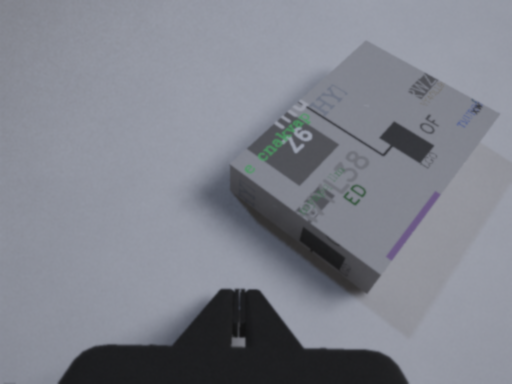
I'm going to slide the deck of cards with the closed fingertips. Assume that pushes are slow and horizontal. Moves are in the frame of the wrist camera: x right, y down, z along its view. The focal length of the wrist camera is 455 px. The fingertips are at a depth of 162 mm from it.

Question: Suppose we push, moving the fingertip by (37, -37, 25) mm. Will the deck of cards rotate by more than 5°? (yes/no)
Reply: no
